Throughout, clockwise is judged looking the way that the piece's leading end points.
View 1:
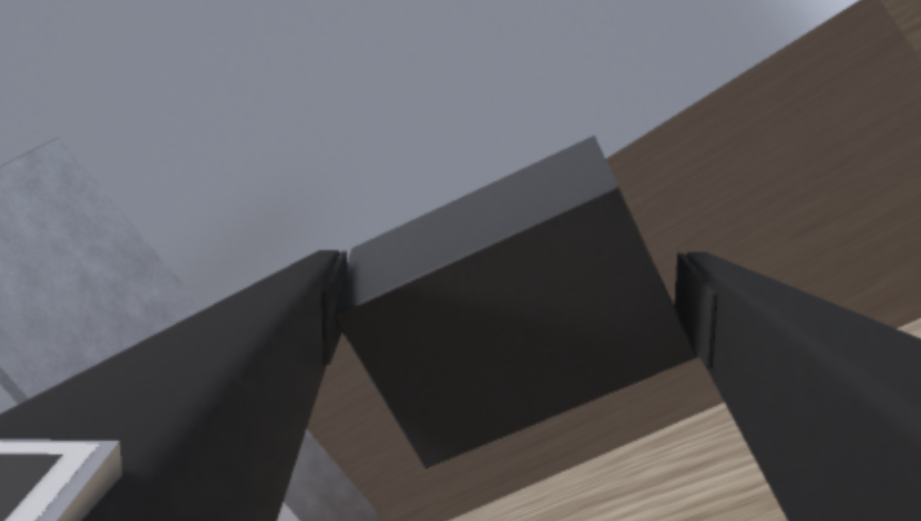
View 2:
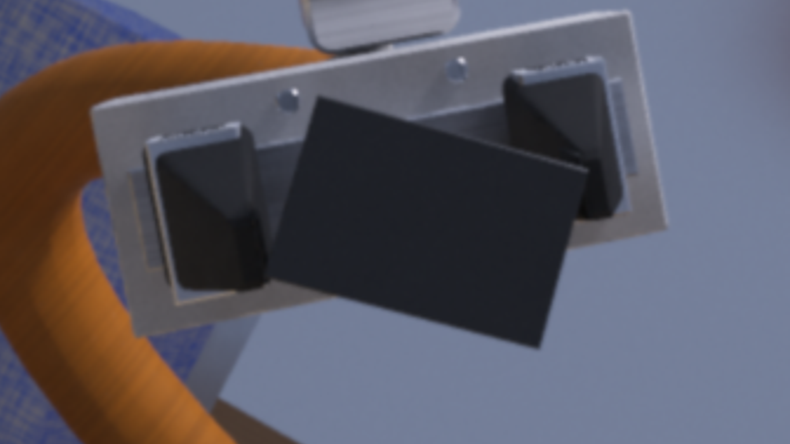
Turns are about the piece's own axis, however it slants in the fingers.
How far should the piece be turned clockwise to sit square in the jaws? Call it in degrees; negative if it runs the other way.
27
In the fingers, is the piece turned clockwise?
no
